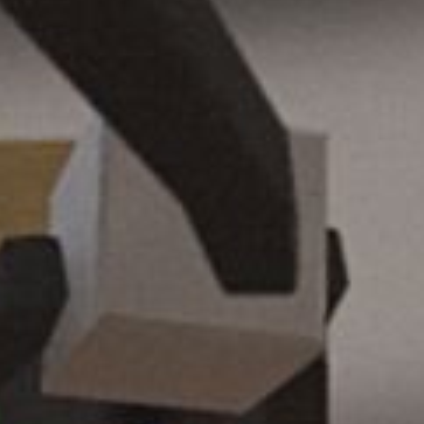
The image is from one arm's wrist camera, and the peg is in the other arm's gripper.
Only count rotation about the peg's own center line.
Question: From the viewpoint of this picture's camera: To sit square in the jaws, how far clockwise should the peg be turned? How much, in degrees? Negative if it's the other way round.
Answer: -9.7
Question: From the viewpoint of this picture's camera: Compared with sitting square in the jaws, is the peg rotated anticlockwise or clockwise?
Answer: clockwise
